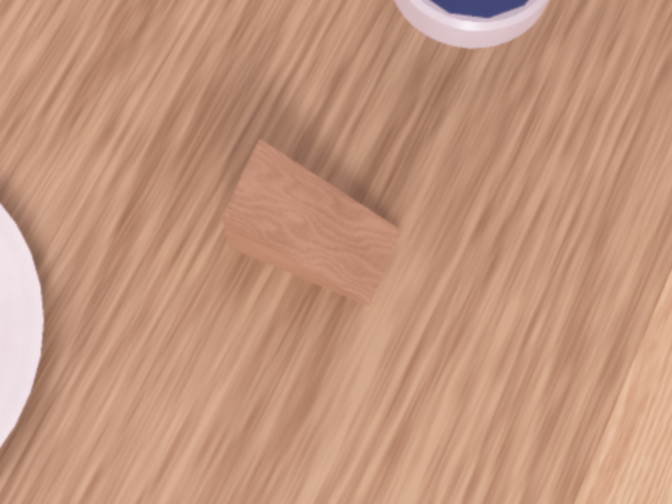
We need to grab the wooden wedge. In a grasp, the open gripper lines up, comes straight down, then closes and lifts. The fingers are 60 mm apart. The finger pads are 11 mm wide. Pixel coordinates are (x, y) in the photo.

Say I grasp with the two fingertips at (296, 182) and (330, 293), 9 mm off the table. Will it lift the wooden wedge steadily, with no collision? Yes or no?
No
